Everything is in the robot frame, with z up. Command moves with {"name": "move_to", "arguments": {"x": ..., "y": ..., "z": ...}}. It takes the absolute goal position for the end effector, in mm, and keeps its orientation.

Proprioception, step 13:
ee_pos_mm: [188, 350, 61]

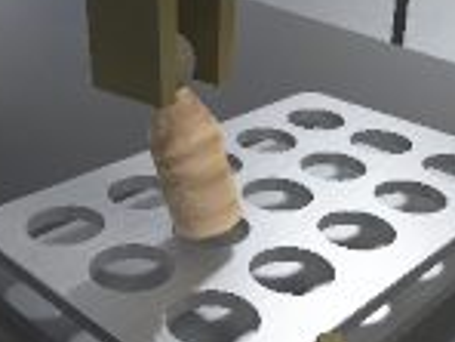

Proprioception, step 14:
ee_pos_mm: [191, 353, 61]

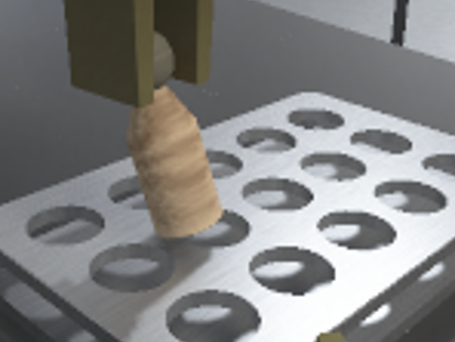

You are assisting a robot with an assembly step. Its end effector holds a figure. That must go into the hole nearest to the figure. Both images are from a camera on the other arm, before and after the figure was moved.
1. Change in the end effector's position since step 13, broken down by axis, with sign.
[3, 3, 0]
